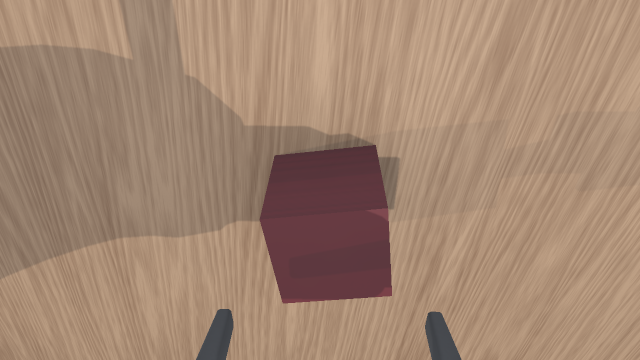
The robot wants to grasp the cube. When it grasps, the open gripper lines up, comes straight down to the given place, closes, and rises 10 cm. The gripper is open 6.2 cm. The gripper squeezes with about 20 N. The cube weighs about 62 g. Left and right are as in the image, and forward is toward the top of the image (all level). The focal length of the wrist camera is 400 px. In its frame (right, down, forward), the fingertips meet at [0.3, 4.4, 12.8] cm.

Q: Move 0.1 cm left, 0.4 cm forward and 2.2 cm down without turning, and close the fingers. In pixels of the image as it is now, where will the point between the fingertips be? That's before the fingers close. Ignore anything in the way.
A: [326, 259]

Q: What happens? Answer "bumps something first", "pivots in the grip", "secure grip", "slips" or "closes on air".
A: secure grip

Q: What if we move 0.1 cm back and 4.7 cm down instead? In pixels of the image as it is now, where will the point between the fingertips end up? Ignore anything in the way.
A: [329, 225]
